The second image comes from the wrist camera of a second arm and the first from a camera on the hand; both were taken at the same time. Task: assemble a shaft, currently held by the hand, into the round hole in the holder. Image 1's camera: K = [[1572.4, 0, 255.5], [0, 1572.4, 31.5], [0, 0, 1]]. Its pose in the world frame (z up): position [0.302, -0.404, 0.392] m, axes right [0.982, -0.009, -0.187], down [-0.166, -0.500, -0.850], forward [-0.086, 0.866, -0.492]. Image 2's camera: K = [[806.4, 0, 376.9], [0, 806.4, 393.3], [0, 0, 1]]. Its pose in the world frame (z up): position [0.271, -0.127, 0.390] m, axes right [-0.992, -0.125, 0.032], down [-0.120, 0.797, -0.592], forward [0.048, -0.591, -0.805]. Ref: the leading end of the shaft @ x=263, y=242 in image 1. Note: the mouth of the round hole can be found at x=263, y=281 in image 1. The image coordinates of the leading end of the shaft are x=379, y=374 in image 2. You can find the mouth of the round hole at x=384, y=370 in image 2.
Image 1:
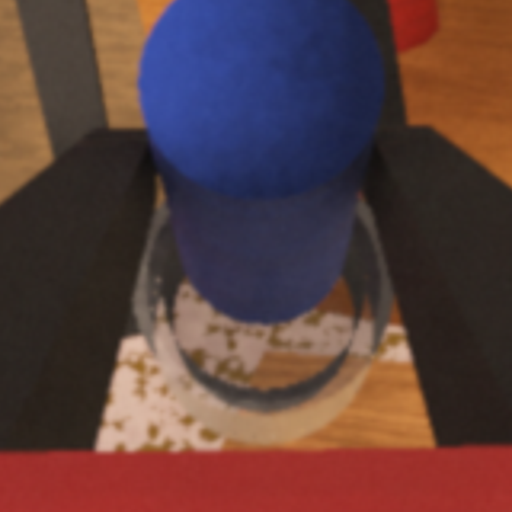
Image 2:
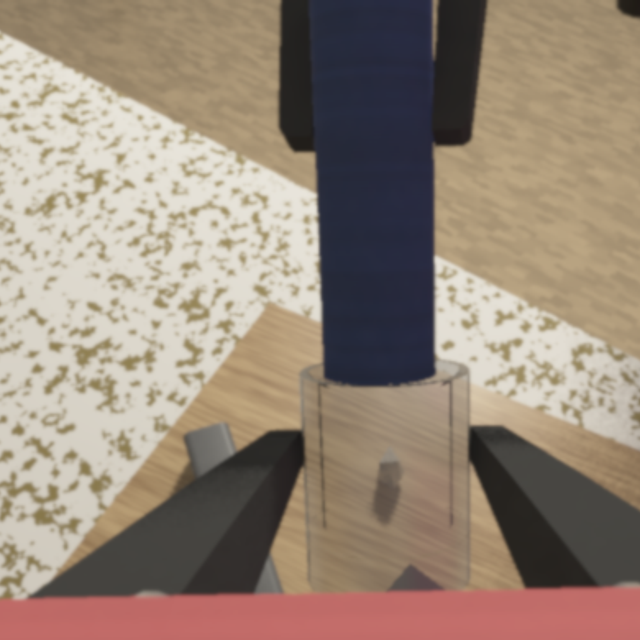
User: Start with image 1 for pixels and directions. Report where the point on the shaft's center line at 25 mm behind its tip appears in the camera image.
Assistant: x=262, y=200
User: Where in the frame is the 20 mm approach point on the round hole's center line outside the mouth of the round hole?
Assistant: x=263, y=252
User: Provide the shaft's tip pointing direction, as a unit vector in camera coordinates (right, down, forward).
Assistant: [0.01, 0.33, 0.94]
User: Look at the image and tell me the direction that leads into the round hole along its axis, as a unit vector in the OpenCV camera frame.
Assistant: [0.01, 0.33, 0.94]
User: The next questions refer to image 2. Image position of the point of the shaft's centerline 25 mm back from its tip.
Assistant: x=376, y=251
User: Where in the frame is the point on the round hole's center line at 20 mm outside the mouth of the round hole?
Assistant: x=382, y=275
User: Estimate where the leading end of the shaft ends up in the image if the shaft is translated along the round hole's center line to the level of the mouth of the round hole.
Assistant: x=379, y=375
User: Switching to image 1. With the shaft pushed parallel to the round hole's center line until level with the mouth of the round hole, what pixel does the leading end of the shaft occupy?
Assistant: x=263, y=242
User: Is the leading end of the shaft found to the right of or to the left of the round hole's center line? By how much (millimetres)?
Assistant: 0.0 mm
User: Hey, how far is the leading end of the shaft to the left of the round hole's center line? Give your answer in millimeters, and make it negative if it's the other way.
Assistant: 0.0
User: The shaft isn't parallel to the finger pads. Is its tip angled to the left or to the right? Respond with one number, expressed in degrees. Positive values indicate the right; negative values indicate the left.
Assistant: 0
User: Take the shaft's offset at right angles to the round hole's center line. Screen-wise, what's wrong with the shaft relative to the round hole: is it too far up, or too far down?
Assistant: It's too far up on the screen.
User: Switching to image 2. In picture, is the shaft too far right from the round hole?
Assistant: No
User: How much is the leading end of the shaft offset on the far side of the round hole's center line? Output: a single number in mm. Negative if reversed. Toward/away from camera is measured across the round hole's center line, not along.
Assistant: -5.4
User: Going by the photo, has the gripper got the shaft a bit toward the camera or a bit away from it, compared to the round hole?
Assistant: A bit toward the camera, 5.4 mm.
